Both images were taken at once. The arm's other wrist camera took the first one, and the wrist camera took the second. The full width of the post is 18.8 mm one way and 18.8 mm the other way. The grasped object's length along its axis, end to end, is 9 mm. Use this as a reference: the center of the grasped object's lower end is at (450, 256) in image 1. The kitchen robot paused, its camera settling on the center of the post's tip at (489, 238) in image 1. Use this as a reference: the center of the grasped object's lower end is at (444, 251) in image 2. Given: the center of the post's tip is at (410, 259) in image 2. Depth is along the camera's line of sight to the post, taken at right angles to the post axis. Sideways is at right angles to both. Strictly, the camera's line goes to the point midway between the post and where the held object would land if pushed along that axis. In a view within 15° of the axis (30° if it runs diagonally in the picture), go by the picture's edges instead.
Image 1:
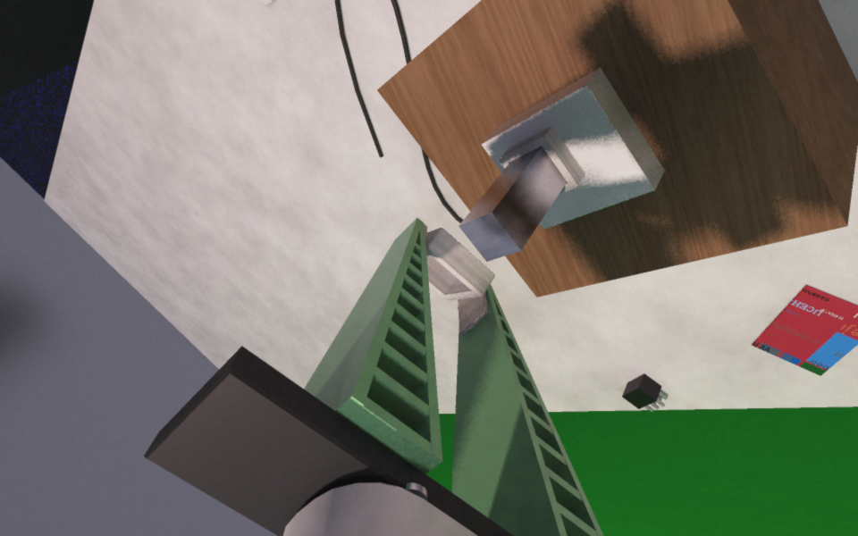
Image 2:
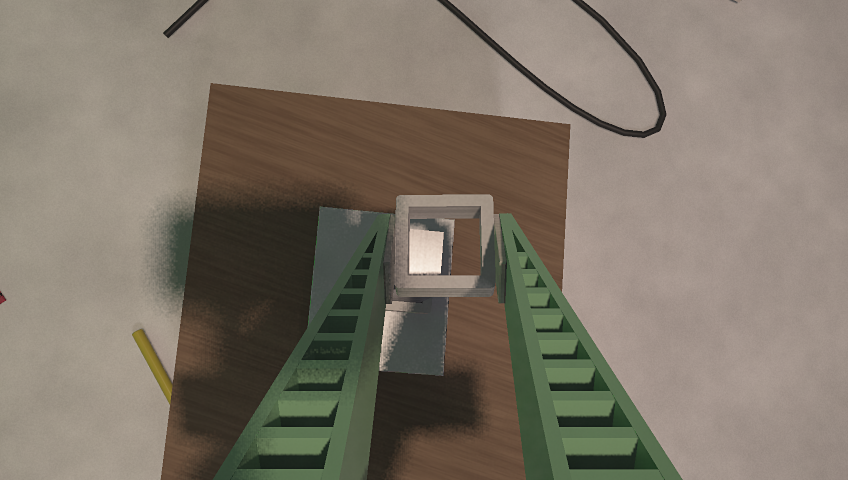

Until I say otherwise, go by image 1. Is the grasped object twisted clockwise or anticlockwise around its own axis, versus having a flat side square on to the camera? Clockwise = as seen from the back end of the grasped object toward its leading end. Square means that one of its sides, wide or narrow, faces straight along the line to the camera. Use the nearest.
clockwise
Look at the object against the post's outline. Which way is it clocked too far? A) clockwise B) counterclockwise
B
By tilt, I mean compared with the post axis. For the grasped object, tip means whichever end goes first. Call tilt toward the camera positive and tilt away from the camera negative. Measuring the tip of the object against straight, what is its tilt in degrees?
+14°
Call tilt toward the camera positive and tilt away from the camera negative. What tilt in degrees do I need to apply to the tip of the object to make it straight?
-14°
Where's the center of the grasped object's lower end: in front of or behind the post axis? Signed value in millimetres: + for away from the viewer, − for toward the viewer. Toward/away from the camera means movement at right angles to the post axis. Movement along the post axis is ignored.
-2
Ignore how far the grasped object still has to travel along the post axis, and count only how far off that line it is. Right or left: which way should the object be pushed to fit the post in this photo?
It should be pushed to the right.
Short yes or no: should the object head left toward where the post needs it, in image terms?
No
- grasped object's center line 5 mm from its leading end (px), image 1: (443, 267)
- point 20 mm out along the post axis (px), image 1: (464, 271)
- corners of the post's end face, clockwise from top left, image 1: (458, 226), (491, 212), (521, 250), (486, 261)
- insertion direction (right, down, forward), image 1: [0.51, -0.64, 0.58]
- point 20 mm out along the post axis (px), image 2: (418, 251)
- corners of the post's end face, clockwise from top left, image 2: (382, 226), (443, 232), (439, 293), (377, 288)
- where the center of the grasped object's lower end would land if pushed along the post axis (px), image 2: (435, 259)
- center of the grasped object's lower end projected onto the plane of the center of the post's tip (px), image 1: (476, 223)
